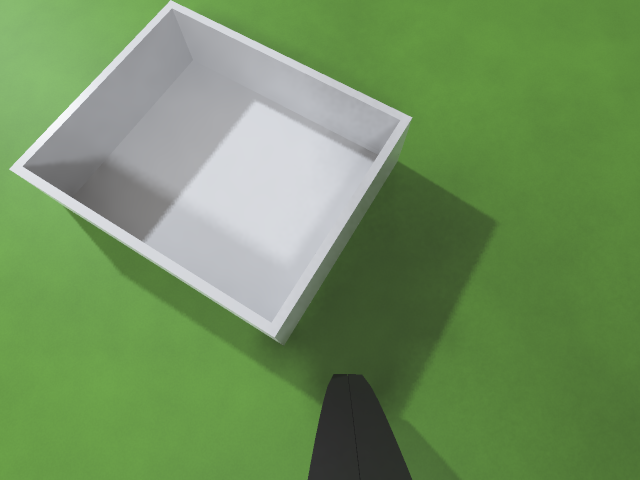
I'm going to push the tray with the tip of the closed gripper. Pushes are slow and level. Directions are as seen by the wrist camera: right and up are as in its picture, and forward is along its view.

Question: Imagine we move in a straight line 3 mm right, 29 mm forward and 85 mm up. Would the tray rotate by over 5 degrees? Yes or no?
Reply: Yes

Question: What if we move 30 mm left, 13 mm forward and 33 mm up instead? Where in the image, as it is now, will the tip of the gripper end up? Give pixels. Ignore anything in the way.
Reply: (279, 306)
